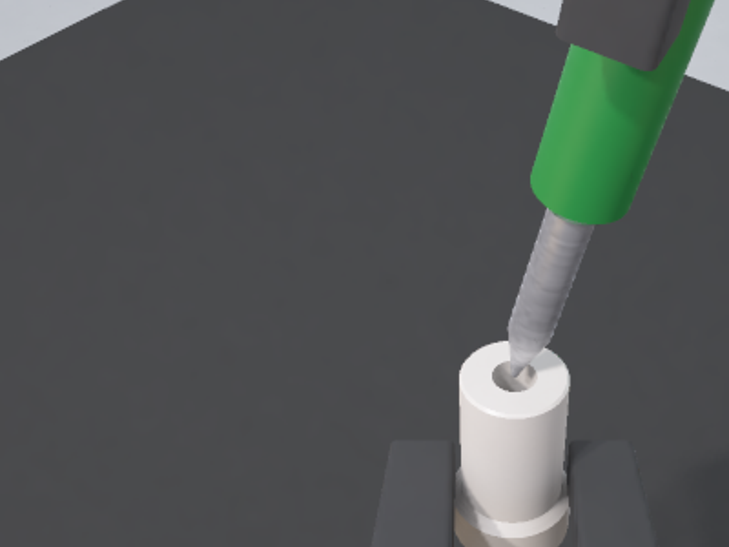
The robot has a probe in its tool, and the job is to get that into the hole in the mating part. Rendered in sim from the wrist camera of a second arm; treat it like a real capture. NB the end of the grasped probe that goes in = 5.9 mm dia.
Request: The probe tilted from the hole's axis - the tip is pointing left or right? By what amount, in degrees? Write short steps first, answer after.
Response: Tip at (514, 374)
30 mm back along its center line: (573, 209)
If it were straight, that would be at (519, 191)
The difference has a component of 54.5 px right
At about 8.56 px/mm, that's 54.5 / 8.56 = 6.4 mm
Its tail end leans asin(6.4 / 30) = 12° that way, so its tip points left
Final answer: left, 12 degrees

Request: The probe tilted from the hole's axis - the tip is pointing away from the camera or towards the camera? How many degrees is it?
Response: away, 4 degrees
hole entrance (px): (514, 376)
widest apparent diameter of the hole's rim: 45 px
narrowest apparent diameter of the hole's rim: 32 px
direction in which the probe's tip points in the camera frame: [-0.21, 0.67, 0.71]

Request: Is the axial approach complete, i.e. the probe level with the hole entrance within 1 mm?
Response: yes
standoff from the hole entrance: 0.2 mm
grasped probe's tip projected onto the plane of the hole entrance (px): (514, 375)
